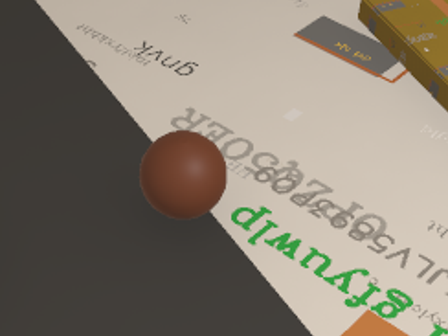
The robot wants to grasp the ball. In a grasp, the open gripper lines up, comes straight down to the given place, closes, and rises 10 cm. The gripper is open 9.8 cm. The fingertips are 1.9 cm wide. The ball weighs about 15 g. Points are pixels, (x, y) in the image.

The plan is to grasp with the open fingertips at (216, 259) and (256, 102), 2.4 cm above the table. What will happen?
It slips out as the fingers close.
